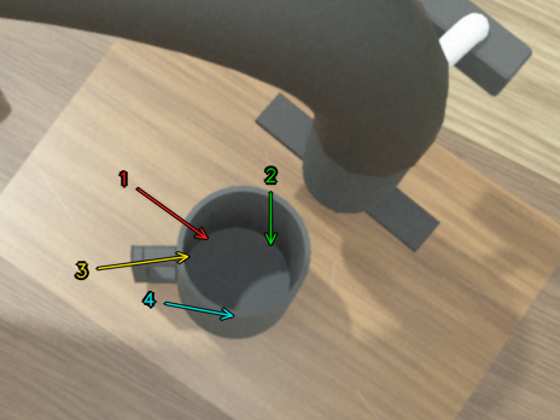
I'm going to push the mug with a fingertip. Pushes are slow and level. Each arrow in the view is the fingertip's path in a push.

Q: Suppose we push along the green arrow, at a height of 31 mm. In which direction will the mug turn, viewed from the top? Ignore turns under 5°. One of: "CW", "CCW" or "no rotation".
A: CW
